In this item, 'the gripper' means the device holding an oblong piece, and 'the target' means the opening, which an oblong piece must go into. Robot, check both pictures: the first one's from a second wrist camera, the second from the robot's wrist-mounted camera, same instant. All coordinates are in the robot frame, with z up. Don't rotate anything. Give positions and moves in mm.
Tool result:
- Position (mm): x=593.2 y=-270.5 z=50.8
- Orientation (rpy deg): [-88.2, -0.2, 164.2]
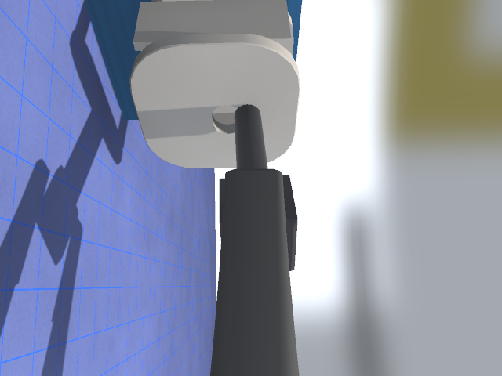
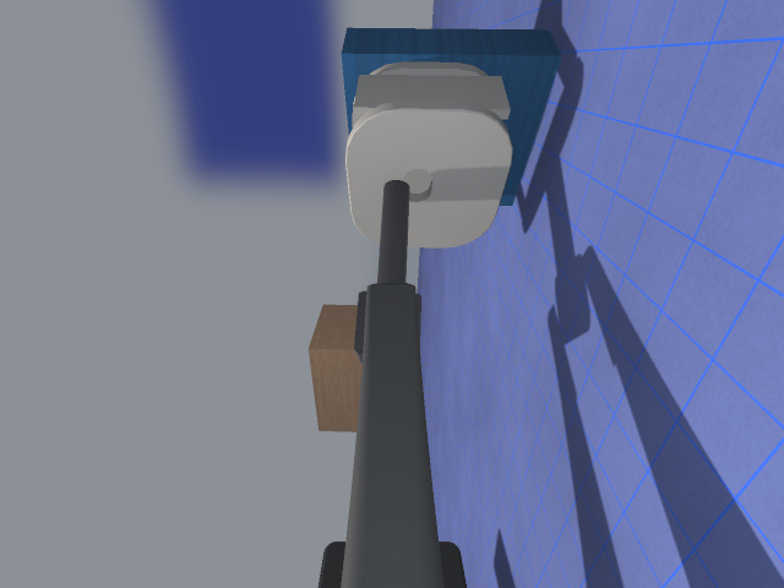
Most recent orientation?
[-88.2, -0.2, 164.2]
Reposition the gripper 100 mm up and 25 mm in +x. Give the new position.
x=618.2 y=-270.5 z=150.8
